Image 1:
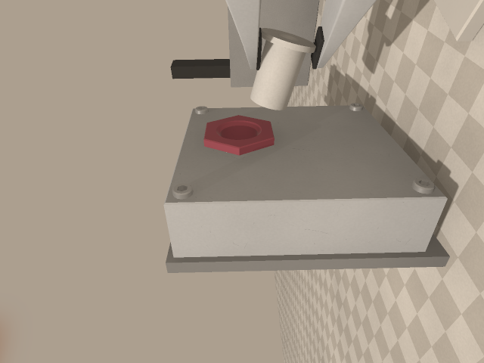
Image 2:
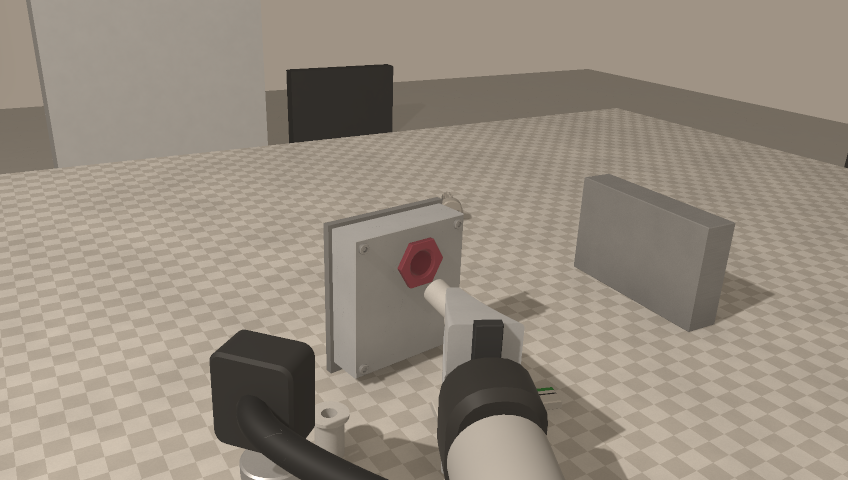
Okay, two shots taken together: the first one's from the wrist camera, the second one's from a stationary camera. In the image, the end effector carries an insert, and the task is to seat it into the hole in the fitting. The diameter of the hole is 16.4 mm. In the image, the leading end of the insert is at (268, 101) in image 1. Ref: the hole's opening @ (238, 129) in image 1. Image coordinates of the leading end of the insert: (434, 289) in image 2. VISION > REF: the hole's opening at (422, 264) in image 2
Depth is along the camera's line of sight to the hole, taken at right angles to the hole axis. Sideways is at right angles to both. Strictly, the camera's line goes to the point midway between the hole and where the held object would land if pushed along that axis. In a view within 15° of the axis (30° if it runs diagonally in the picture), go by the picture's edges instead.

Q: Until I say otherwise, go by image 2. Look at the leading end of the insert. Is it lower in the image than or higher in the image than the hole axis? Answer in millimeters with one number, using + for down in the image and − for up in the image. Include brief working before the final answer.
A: Tip at (434, 289), hole at (422, 264)
Gap along the axis ≈ 12.3 mm
Pushed straight in, it lands at (421, 282)
Its miss has a component of 16.7 px down in the image
Scale that way ≈ 1.62 px/mm
Offset = 16.7 / 1.62 = 10.3 mm
Answer: 10.3
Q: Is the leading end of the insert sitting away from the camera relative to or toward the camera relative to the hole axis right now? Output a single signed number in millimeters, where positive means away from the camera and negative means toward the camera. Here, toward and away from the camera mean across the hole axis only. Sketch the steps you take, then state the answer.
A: Image 2: tip at (434, 289), hole at (422, 264)
Image 1: tip at (268, 101), hole at (238, 129)
Let g be the gap along the axis, d the offset away from image 2's camera, and s the offset downward in image 2
s ≈ 10.3 mm
In image 2 it looks 13.7 mm out along the axis: 0.71 g + 0.7 d - 0.01 s = 13.7
In image 1 it looks 12.5 mm across the axis (right is positive): 0.59 d + 0.81 s = 12.5
Solving: g = 12.5 mm, d = 7.0 mm
Answer: 7.0
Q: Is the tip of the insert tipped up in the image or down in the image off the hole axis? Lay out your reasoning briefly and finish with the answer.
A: Tip at (434, 289)
10 mm back along its center line: (444, 299)
If it were straight, that would be at (445, 295)
The difference has a component of 3.7 px down in the image
At about 1.67 px/mm, that's 3.7 / 1.67 = 2.2 mm
Its tail end leans asin(2.2 / 10) = 13° that way, so its tip points up in the image
Answer: up
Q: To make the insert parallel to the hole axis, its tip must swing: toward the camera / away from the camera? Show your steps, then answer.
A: Tip at (434, 289)
10 mm back along its center line: (444, 299)
If it were straight, that would be at (445, 295)
The difference has a component of 1.6 px away from the camera
At about 1.12 px/mm, that's 1.6 / 1.12 = 1.4 mm
Its tail end leans asin(1.4 / 10) = 8° that way, so its tip points toward the camera
Answer: away
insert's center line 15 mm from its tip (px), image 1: (280, 65)
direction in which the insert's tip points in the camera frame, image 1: [-0.25, 0.80, 0.54]
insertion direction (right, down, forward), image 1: [0.01, 0.83, 0.56]
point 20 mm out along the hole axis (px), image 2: (443, 275)
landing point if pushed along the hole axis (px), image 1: (267, 129)
